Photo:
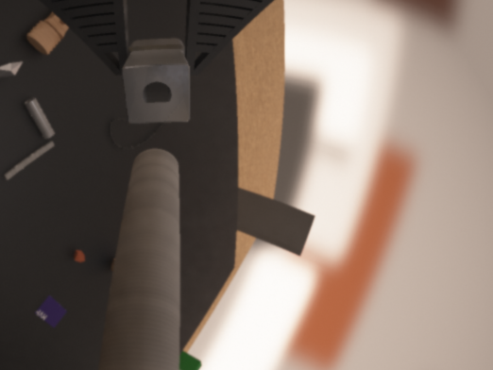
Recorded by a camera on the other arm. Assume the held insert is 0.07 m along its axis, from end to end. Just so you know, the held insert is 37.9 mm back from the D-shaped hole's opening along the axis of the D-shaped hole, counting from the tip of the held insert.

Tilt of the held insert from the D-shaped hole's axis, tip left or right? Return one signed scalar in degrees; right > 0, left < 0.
2

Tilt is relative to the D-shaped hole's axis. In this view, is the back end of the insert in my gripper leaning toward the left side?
Yes

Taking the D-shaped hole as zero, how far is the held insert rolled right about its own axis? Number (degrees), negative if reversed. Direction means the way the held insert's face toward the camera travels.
-34

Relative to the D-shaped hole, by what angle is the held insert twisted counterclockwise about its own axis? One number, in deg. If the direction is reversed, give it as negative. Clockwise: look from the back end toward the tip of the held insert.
34
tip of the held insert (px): (155, 168)
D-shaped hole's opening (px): (157, 94)
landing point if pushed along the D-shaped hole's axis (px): (157, 95)
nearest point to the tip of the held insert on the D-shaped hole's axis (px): (155, 167)
